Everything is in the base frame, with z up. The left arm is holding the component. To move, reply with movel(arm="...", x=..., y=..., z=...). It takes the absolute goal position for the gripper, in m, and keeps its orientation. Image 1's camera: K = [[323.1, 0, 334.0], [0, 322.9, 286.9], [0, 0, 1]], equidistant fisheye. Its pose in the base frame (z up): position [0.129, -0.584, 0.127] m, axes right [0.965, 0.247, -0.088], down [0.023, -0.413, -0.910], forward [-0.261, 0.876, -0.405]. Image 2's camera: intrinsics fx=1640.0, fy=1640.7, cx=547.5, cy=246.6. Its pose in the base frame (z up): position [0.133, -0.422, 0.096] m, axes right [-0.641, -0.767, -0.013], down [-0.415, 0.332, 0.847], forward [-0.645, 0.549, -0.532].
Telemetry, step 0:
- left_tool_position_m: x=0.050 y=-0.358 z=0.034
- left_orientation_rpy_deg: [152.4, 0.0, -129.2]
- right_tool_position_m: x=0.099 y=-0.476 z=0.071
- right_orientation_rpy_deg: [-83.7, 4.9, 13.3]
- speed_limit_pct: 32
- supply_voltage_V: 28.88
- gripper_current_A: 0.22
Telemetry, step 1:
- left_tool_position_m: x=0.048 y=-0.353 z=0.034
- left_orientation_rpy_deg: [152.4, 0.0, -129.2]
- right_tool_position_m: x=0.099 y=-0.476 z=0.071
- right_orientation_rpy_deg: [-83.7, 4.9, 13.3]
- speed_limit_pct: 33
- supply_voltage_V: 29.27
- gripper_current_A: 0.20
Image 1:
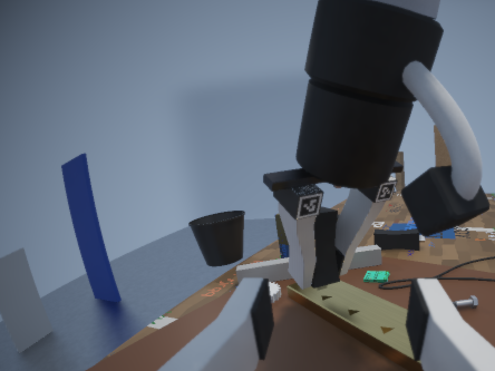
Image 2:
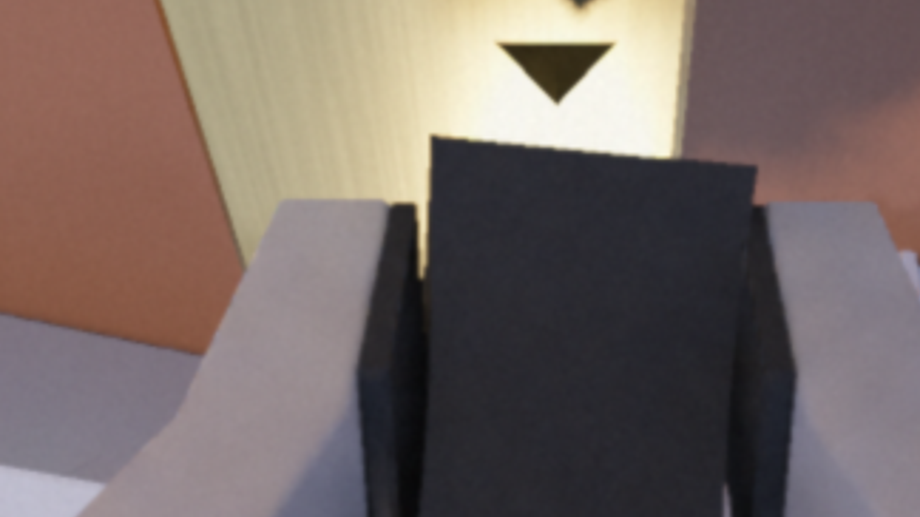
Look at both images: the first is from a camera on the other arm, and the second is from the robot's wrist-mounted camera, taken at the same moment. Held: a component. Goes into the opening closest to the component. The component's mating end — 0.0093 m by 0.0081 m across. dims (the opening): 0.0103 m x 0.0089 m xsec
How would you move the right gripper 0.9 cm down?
movel(arm="right", x=0.099, y=-0.476, z=0.062)
